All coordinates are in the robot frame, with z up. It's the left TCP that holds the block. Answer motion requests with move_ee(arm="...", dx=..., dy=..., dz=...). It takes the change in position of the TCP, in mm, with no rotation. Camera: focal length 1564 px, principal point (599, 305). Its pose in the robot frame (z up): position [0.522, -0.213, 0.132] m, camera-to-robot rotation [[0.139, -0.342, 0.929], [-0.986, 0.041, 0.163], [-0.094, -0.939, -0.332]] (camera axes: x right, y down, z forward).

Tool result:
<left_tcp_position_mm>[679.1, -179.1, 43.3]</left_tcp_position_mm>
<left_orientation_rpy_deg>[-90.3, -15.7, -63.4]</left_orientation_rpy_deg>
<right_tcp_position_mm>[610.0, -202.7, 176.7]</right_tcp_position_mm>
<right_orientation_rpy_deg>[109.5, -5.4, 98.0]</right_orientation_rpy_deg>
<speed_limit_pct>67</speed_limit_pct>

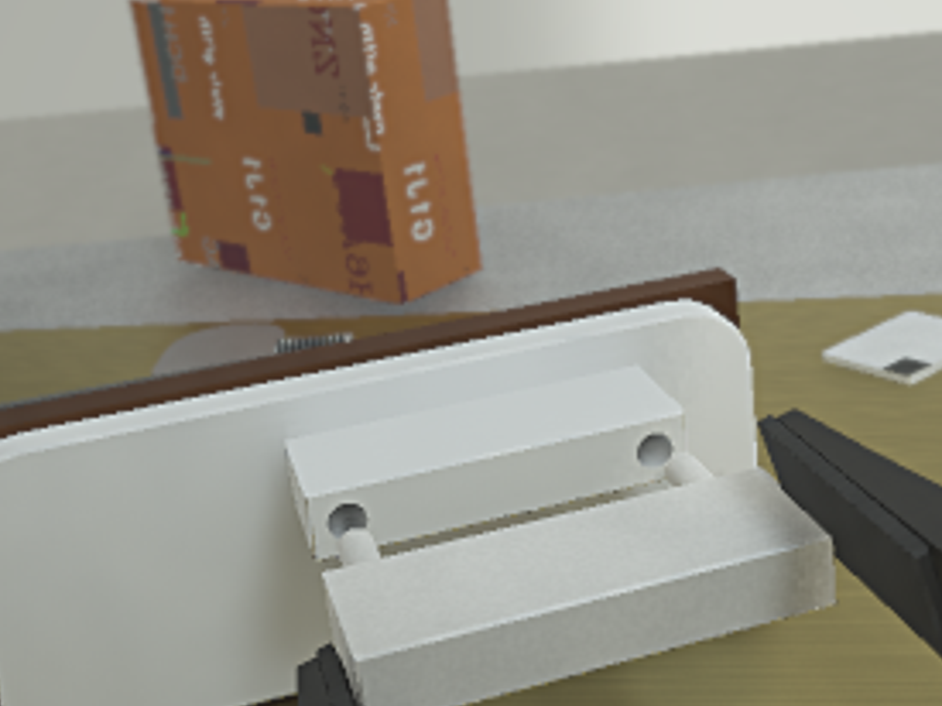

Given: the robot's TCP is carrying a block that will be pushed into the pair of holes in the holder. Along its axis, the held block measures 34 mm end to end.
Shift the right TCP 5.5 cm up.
move_ee(arm="right", dx=0.0, dy=0.0, dz=55.0)
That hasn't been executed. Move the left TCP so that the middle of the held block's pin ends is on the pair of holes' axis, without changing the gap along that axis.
move_ee(arm="left", dx=0.4, dy=-0.7, dz=-2.7)
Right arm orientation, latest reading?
[109.5, -5.4, 98.0]
